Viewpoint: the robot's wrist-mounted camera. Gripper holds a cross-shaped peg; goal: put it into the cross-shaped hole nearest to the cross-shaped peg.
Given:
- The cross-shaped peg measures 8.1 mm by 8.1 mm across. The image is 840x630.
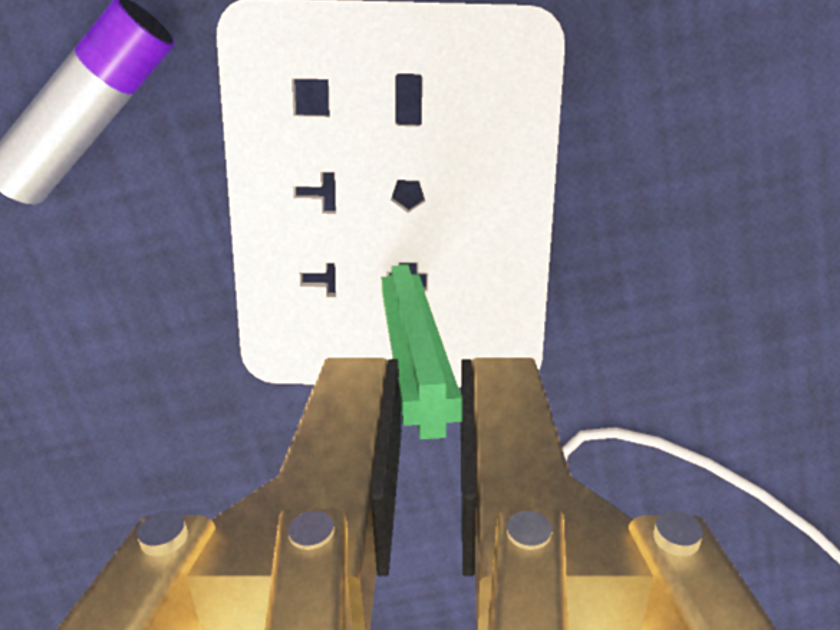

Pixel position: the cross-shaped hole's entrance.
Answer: (407, 282)

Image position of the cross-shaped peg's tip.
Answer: (400, 283)

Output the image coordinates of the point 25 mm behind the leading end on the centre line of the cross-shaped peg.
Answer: (410, 323)

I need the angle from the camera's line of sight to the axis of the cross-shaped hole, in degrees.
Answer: 19

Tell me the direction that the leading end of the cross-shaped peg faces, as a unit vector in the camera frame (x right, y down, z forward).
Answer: [-0.14, -0.31, 0.94]

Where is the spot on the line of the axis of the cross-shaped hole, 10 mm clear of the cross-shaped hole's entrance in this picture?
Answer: (404, 297)

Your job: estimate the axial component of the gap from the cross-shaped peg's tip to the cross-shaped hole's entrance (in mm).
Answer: 2.7

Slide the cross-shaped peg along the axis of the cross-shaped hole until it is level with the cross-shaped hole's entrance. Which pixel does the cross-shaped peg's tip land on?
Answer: (400, 279)

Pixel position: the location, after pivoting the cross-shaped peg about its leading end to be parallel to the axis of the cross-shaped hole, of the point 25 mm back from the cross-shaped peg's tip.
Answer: (391, 327)

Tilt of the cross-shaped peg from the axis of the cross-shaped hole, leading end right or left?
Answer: left

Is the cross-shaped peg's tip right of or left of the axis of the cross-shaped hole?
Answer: left

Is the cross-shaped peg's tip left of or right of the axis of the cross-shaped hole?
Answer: left

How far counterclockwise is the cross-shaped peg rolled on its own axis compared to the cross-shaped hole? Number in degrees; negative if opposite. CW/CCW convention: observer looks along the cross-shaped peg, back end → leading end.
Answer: 1

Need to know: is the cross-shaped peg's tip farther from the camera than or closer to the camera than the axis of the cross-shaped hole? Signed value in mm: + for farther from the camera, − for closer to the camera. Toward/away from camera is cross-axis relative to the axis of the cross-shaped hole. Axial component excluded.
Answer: -0.3

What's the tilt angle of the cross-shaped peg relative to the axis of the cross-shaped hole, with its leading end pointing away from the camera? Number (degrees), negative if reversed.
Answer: 3

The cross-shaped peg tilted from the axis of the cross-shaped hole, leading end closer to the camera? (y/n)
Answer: no

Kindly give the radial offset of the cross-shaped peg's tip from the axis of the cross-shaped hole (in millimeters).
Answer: 1.5
